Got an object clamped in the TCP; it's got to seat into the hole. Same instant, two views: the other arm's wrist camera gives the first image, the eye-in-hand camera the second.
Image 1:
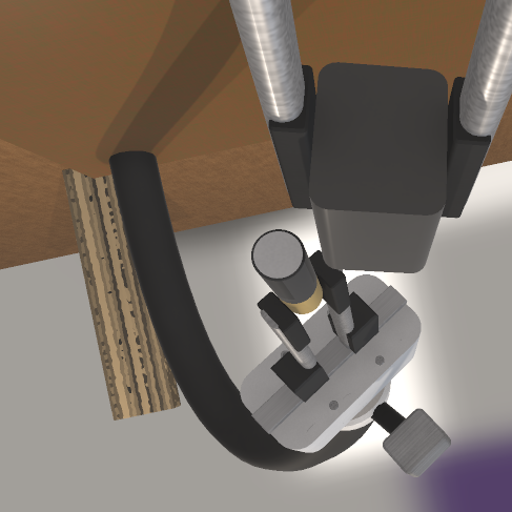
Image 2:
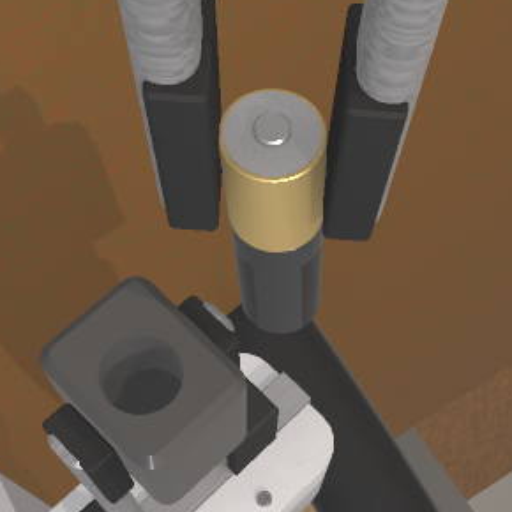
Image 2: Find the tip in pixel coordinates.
x=280, y=298
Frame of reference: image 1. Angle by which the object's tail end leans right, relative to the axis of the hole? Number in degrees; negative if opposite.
2
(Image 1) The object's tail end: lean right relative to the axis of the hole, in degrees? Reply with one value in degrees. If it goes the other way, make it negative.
2
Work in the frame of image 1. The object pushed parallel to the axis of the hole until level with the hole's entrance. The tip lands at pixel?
x=273, y=245
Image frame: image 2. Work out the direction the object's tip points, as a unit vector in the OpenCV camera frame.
[-0.05, 0.32, 0.95]
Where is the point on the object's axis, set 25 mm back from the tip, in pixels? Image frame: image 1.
x=292, y=277
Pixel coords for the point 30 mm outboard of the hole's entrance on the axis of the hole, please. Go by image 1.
x=378, y=258
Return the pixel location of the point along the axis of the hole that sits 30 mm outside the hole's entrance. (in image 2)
x=118, y=311
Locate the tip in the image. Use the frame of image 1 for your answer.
x=278, y=254
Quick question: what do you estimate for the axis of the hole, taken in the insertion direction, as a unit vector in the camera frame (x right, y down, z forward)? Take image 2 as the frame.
[-0.11, 0.28, 0.95]
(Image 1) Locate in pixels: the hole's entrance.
x=381, y=219
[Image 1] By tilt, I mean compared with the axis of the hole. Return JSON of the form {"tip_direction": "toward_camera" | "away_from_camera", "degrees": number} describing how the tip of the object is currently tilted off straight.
{"tip_direction": "toward_camera", "degrees": 3}
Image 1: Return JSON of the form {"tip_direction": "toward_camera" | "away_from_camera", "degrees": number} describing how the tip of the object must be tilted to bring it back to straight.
{"tip_direction": "away_from_camera", "degrees": 3}
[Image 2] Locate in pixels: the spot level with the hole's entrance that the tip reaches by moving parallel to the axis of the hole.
x=279, y=312
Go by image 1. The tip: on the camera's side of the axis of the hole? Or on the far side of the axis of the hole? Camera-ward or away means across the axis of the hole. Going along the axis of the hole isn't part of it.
Camera's side
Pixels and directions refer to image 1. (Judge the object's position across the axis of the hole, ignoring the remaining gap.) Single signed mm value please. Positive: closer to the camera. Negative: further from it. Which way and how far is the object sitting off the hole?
2.5
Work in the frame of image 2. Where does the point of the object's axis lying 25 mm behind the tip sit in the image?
x=277, y=229
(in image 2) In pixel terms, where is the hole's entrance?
x=140, y=374
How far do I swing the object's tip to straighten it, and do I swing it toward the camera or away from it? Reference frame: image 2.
2°, away from the camera
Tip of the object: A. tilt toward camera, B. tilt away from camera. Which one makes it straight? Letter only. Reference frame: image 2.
B
